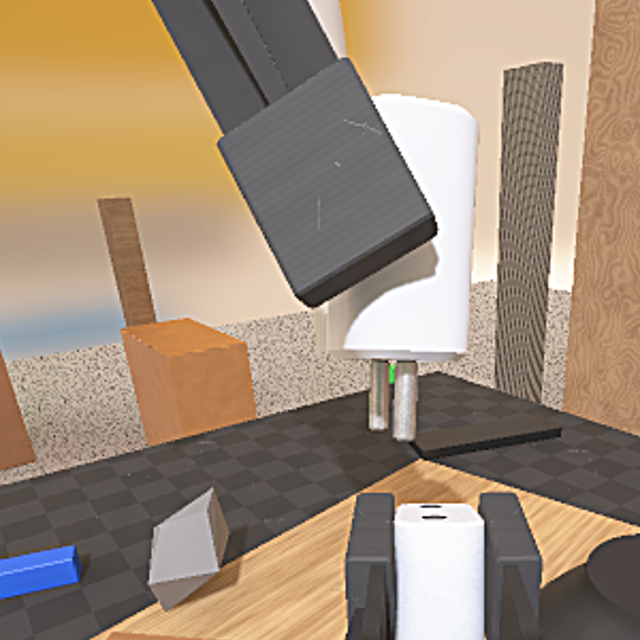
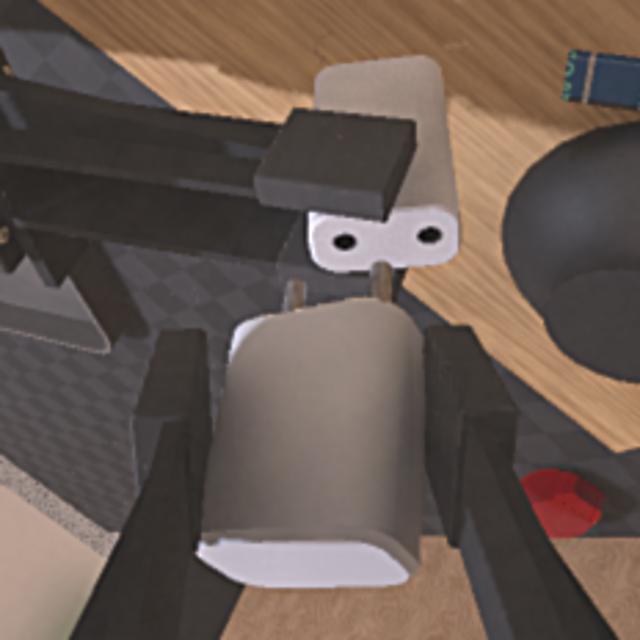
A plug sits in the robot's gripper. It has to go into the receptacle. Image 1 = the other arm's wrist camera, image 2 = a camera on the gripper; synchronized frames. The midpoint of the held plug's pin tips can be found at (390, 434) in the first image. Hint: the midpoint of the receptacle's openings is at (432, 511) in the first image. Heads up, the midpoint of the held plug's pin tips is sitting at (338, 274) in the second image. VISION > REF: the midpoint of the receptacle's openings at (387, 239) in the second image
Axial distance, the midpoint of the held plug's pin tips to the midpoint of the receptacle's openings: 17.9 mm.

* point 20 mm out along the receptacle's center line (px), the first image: (432, 424)
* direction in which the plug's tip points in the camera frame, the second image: [0.13, -0.80, 0.58]
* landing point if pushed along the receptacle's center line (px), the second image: (338, 213)

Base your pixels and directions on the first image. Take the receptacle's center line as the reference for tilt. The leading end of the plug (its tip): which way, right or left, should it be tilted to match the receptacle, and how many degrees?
Right, 2°

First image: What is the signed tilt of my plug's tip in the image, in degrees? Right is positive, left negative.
-2°

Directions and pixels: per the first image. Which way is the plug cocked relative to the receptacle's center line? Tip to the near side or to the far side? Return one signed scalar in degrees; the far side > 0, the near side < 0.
6

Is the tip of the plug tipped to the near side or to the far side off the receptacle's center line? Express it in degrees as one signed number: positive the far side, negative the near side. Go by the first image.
6

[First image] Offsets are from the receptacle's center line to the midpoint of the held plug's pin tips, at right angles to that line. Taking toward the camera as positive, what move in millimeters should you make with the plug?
-10 mm

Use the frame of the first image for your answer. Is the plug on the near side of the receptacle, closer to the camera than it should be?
Yes
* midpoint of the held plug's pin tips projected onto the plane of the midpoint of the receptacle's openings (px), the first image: (391, 518)
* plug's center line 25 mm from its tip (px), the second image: (325, 380)

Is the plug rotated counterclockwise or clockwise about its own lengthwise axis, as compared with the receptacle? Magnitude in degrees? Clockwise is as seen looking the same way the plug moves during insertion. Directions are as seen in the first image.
counterclockwise, 18°

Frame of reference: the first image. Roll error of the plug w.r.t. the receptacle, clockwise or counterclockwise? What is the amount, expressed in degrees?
counterclockwise, 18°
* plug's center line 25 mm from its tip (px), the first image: (393, 313)

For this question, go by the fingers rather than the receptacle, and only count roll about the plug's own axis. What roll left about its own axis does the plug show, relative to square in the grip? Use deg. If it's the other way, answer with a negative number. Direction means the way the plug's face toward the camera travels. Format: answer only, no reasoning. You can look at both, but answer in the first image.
-28

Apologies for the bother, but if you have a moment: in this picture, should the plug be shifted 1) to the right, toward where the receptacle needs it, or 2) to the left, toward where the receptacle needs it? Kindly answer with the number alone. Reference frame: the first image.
1

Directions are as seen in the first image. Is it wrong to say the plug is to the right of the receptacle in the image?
Yes

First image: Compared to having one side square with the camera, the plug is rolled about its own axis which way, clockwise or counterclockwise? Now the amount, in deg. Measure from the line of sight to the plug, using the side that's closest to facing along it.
counterclockwise, 17°
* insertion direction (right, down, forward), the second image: [0.04, -0.77, 0.63]
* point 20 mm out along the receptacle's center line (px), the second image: (390, 308)

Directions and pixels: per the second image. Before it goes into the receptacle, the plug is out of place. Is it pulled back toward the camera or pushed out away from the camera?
Pulled back

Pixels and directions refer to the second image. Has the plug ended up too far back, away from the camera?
No

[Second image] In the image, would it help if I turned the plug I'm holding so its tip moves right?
No

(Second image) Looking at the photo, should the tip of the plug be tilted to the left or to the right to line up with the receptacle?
To the left.
